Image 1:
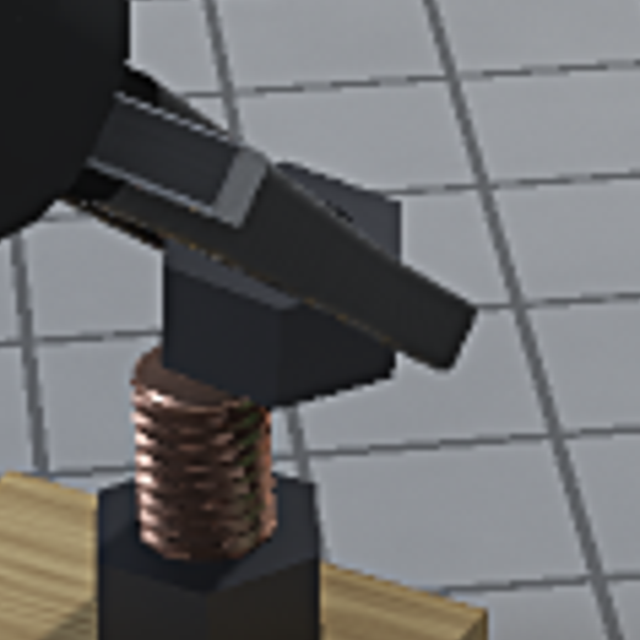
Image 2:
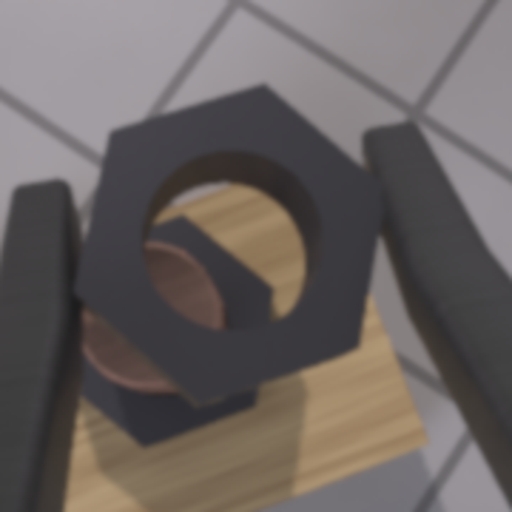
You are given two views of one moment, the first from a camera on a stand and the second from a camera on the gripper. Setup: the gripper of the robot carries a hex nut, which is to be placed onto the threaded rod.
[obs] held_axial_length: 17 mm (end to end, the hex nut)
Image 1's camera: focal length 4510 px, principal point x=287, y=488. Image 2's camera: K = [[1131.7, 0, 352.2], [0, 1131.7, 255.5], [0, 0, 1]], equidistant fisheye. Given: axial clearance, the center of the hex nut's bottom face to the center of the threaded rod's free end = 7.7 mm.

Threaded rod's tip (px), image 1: x=200, y=368
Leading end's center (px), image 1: x=278, y=335
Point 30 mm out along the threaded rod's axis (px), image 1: x=192, y=181
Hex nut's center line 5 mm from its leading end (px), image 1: x=279, y=305
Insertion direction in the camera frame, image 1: [0.02, 0.84, 0.55]
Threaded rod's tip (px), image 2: x=146, y=314
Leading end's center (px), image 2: x=224, y=262
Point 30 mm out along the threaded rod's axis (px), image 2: x=118, y=287
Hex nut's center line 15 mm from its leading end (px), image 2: x=231, y=242
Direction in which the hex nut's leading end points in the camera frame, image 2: [-0.17, 0.16, 0.97]
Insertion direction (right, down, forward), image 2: [-0.08, 0.15, 0.99]
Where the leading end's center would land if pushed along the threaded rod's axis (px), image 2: x=226, y=271
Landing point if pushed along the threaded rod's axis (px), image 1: x=279, y=383
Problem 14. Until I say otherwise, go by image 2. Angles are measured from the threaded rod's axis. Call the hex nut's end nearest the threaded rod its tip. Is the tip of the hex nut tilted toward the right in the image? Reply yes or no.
no
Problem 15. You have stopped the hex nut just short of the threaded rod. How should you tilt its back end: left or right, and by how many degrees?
Left, 5°
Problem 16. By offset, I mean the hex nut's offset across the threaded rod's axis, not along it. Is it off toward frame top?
Yes
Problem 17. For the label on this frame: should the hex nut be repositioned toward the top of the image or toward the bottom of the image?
Bottom
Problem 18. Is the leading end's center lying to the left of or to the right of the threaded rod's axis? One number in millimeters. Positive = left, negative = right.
-10.5
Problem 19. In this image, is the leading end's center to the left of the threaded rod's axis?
No
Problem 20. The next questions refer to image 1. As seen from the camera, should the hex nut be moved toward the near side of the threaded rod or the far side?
far
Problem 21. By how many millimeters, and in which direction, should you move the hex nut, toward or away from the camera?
4.7 mm away from the camera
